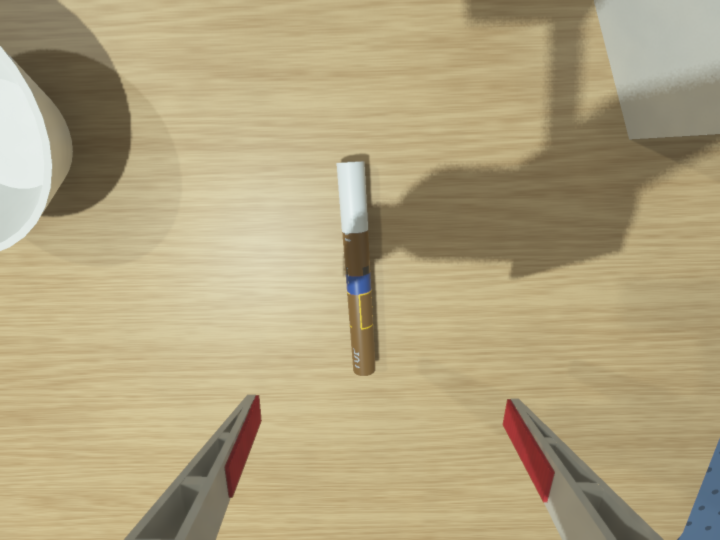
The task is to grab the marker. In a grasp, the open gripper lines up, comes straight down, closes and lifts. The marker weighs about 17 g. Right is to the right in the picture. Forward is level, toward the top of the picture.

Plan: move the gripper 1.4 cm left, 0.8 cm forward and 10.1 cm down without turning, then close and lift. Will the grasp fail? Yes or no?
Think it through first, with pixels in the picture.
Open fingertips: (280, 292) and (425, 295)
Their height above the table: 0.3 cm
Way in: clear.
The fingers overlap it by 1.3 cm from their tips.
Width at the pads: 1.5 cm
Once gripped, the pads press on it head-on.
Weight: about 17 g
Center of mass: (358, 275), 1.5 cm horizontally from the middle of where it's gripped
The pads can hold that.
Answer: No

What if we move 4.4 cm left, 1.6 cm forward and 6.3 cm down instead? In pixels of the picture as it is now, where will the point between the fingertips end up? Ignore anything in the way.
(298, 306)

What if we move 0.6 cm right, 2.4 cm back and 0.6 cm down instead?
(394, 444)
